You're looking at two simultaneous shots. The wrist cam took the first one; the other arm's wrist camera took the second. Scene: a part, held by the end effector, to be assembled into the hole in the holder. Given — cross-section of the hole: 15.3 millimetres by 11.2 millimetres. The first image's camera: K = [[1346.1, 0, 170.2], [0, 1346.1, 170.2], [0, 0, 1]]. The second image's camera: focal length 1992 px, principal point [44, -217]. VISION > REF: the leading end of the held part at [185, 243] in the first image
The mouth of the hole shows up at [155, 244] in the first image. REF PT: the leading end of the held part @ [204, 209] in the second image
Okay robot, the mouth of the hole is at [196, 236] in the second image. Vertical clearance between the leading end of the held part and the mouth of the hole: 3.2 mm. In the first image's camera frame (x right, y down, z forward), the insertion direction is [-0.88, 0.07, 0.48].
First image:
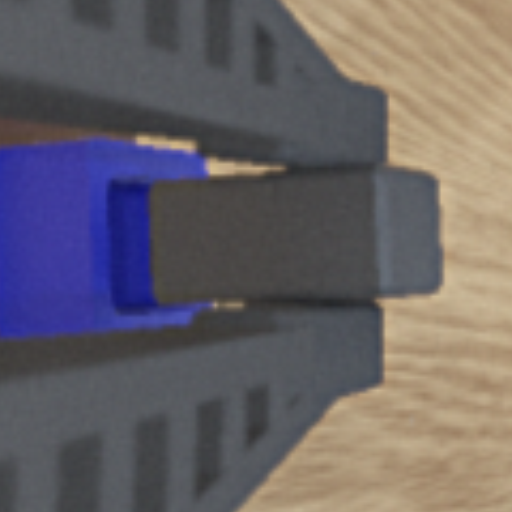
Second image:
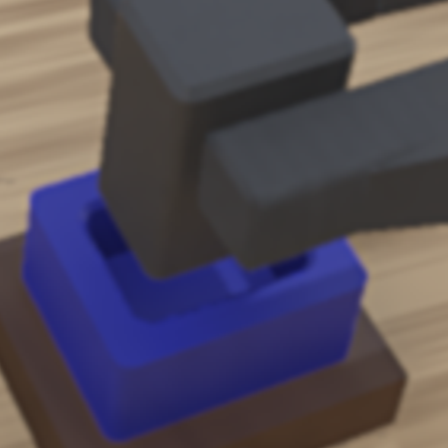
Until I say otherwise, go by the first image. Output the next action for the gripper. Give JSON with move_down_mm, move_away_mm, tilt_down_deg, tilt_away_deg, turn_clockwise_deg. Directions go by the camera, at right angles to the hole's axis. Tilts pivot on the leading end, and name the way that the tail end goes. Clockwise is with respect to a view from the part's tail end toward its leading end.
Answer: {"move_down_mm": 0.0, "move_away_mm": 0.3, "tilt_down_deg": 0, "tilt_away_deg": 0, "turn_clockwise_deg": 0}
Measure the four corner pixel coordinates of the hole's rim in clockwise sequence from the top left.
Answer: [109, 178], [192, 186], [197, 304], [114, 310]
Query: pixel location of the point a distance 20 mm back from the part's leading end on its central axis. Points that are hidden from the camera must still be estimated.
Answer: [402, 232]
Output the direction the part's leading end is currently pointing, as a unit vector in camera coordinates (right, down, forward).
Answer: [-0.88, 0.07, 0.48]
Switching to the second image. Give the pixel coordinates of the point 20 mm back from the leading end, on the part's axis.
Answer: [237, 30]
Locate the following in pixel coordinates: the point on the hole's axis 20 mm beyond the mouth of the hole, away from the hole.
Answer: [227, 62]
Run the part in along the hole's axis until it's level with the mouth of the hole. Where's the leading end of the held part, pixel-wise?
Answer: [199, 235]
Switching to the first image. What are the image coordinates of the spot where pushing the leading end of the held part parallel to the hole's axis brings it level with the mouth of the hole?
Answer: [154, 244]
